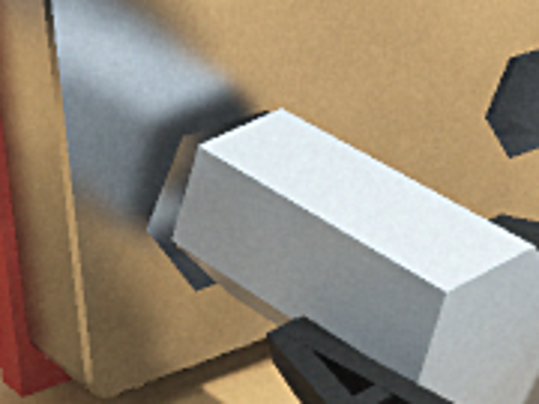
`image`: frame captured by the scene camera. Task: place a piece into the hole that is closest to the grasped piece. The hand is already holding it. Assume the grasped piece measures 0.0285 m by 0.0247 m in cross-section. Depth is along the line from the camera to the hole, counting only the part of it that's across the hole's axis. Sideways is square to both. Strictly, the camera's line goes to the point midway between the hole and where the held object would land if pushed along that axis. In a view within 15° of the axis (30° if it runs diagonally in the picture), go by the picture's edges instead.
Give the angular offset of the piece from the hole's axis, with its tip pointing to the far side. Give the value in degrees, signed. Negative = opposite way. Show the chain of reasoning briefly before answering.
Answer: If it were straight, the piece would be seen about 41° from end-on
It's seen about 41° from end-on
Its back end leans 41 - 41 = 0°
Answer: 0

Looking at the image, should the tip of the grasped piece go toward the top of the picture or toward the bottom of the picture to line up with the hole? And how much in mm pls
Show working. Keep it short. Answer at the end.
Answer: Tip at (254, 201), hole at (231, 201)
Gap along the axis ≈ 5.9 mm
Pushed straight in, it lands at (231, 188)
Its miss has a component of 11.8 px toward the top of the picture
Scale that way ≈ 6.79 px/mm
Offset = 11.8 / 6.79 = 1.7 mm
Answer: 1.7 mm down

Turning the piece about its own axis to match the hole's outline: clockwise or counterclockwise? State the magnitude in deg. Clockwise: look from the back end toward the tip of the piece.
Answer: 7 degrees clockwise
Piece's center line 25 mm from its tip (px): (356, 263)
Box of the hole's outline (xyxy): [150, 113, 307, 288]
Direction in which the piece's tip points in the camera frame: [-0.64, -0.38, 0.66]
